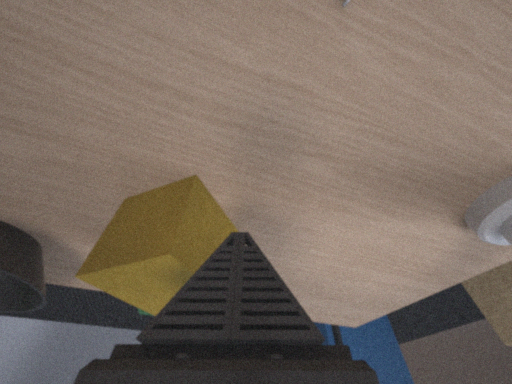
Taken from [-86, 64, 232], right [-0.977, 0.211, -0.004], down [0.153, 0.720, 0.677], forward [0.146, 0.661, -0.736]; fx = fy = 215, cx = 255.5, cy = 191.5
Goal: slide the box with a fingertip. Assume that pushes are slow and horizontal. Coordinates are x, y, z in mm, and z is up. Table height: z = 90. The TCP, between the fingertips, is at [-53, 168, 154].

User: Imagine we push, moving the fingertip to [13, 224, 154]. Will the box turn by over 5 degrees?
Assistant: Yes

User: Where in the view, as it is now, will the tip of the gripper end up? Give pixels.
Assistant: [180, 285]

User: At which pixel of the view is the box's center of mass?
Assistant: [176, 249]

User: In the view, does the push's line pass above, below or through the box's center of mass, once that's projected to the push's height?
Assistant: Below it

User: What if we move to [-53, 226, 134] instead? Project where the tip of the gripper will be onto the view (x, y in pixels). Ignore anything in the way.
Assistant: [259, 257]

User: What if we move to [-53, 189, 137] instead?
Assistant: [249, 234]

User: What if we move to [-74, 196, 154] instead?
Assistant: [280, 256]
